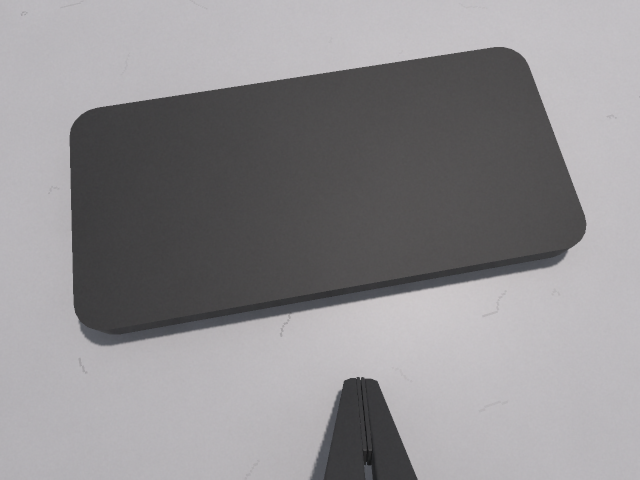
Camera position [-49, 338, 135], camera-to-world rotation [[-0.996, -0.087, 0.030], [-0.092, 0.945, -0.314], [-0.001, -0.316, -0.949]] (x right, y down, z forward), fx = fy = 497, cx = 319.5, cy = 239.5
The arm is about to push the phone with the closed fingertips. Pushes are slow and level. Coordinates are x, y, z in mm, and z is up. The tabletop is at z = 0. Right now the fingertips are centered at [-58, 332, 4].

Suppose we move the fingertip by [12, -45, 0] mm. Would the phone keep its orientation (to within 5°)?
Yes
